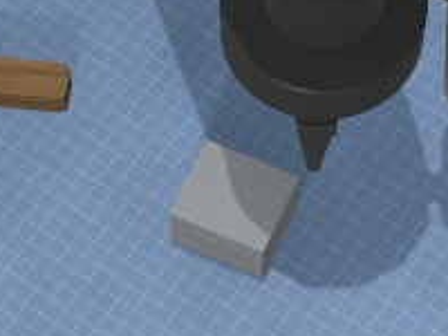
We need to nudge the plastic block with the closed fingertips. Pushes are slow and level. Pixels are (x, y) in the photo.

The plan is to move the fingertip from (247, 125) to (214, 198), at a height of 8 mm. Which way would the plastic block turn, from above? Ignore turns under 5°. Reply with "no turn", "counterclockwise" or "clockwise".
counterclockwise

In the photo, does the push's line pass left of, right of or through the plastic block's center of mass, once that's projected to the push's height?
Left of it

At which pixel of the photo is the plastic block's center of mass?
(234, 209)

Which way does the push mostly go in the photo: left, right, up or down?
down
